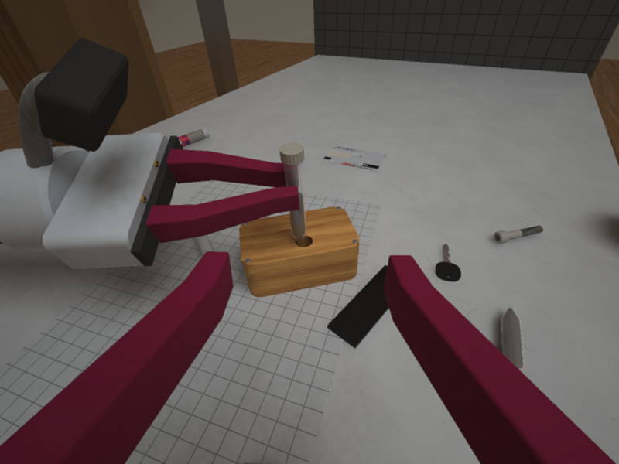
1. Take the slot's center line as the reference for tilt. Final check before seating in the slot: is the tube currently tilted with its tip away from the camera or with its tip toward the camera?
It is tilted with its tip 5° away from the camera.
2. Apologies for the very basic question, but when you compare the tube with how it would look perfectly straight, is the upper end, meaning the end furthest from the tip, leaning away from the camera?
No
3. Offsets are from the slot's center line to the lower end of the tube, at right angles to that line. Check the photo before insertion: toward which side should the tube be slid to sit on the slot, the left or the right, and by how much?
The right, 4 mm
